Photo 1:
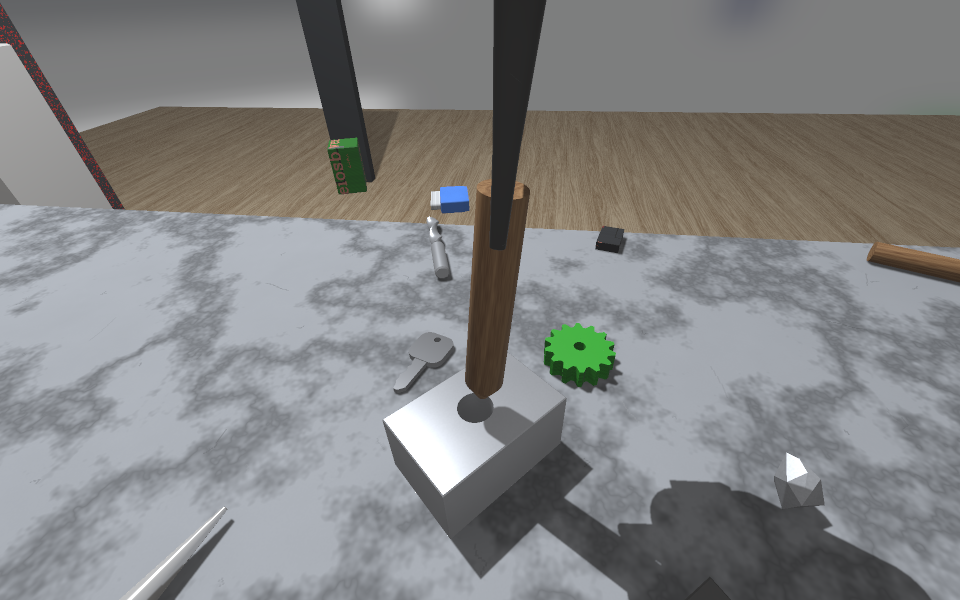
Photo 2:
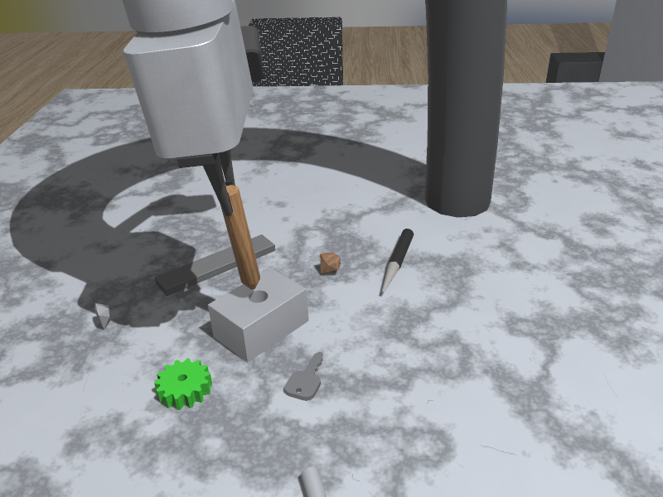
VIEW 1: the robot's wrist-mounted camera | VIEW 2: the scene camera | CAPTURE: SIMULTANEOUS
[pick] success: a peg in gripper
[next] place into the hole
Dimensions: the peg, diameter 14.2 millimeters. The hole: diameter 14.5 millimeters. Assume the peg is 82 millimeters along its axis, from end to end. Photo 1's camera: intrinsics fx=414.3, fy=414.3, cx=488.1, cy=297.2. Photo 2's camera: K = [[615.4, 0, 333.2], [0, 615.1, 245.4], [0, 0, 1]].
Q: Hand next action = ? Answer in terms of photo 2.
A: Tilt the peg's top 5.7 deg right, pivoting on its tip. Move the peg 3.0 mm right and 0.7 mm toward the camera. Then guide it straight in.
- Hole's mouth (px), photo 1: (475,407)
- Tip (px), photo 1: (482,394)
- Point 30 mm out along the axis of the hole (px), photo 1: (471,353)
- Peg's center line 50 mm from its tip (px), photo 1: (493,287)
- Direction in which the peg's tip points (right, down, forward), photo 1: [-0.08, 0.80, 0.59]
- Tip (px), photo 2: (253,287)
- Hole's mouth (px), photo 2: (258,296)
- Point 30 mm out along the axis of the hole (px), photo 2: (254,263)
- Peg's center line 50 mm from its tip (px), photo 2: (238,231)
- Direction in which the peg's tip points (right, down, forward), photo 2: [0.12, 0.81, 0.58]
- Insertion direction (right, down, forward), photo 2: [0.03, 0.83, 0.56]
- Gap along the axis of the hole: 8.0 mm
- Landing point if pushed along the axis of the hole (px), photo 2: (254,296)
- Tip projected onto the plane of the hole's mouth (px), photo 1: (483,408)
